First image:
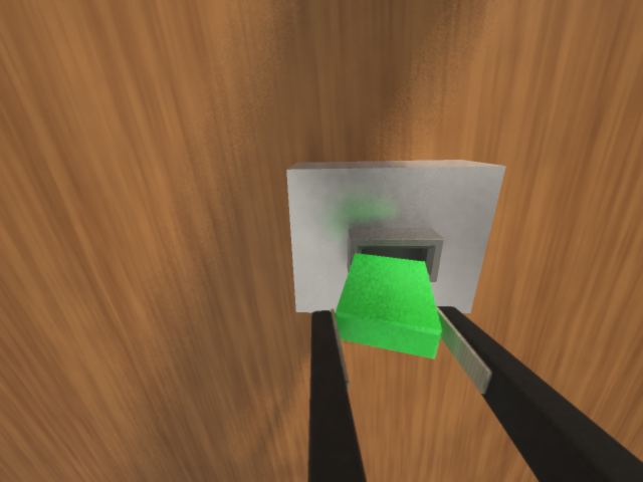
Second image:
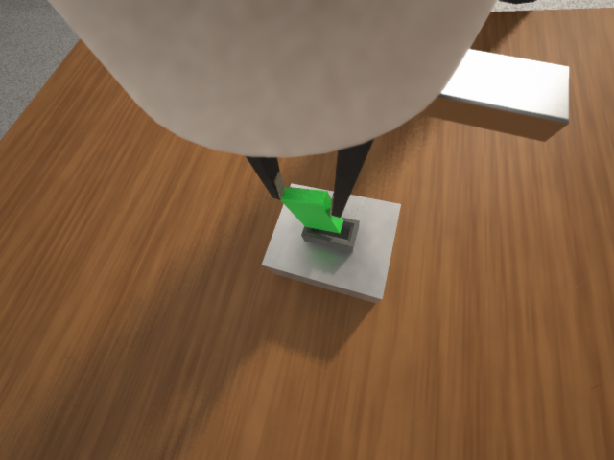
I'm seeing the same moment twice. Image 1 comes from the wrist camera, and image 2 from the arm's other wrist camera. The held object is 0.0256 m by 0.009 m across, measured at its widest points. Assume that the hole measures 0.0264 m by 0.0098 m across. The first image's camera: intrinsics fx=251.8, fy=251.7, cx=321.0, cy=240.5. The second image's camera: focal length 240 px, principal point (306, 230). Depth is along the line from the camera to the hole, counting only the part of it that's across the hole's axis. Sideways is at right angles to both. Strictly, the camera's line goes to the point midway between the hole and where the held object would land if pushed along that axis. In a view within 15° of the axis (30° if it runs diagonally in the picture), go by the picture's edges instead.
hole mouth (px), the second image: (330, 227)
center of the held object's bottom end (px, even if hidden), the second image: (324, 224)
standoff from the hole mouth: 4 mm
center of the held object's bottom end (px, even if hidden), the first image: (387, 266)
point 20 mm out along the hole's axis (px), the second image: (328, 216)
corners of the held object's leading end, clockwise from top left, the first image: (357, 254), (422, 262), (418, 279), (355, 271)
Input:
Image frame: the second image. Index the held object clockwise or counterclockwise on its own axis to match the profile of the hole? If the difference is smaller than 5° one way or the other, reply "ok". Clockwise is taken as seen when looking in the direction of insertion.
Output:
ok
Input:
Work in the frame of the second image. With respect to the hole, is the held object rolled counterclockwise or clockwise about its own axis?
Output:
clockwise
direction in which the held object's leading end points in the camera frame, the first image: [0.26, -0.37, 0.89]
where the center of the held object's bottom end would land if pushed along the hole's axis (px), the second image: (324, 226)
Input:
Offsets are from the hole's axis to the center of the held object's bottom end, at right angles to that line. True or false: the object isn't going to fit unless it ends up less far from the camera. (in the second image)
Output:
True
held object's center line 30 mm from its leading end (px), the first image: (385, 315)
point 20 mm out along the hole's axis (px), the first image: (409, 288)
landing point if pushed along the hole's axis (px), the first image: (385, 261)
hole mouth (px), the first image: (394, 261)
